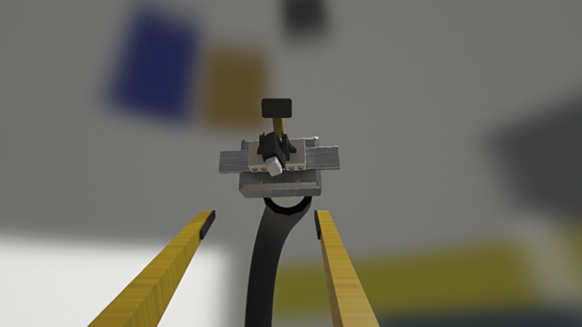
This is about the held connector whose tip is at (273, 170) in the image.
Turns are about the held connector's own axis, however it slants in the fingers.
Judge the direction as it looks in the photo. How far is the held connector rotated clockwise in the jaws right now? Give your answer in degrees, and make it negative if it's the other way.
-19
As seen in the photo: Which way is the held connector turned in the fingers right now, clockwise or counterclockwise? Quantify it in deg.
counterclockwise, 19°
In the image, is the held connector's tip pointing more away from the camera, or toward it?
toward
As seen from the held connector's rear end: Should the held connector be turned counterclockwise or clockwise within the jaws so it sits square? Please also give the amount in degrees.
counterclockwise, 19°
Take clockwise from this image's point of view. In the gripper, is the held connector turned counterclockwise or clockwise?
counterclockwise
